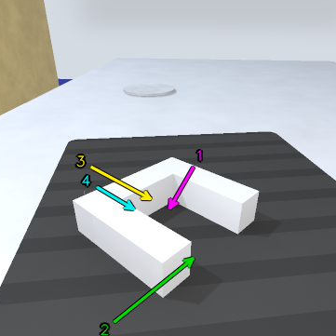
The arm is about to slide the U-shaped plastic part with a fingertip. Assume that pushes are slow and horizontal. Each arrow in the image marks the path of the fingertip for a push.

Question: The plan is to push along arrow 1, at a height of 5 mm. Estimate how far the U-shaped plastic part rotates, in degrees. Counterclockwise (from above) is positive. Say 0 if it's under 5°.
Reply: 0
